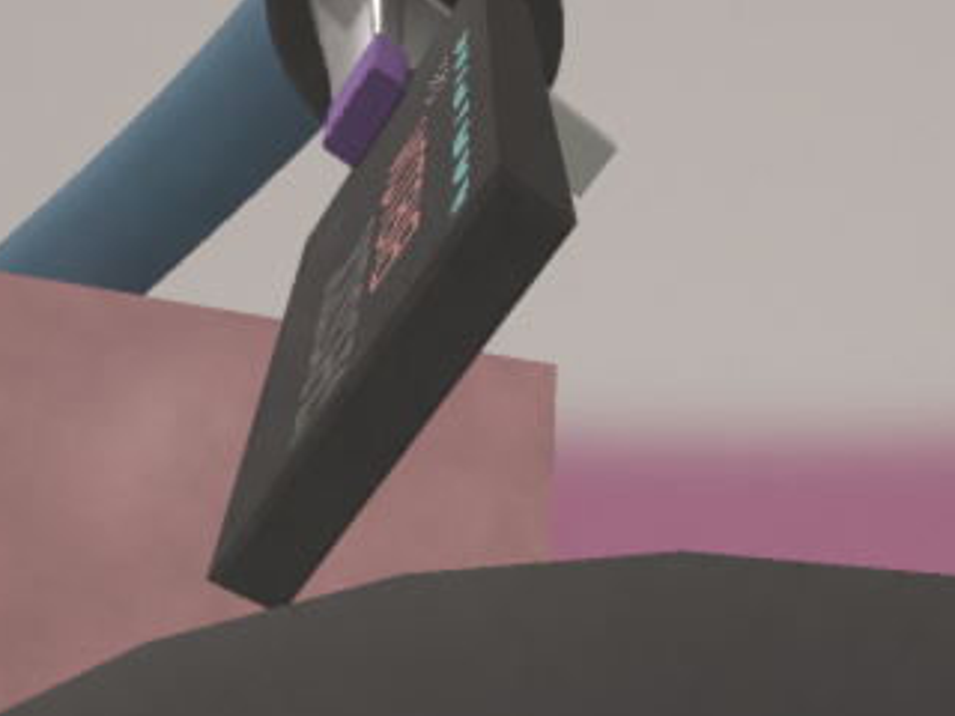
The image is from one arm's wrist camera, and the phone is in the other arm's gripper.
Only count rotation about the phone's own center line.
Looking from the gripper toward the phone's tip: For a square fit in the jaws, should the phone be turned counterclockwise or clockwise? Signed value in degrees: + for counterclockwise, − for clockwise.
-0.1
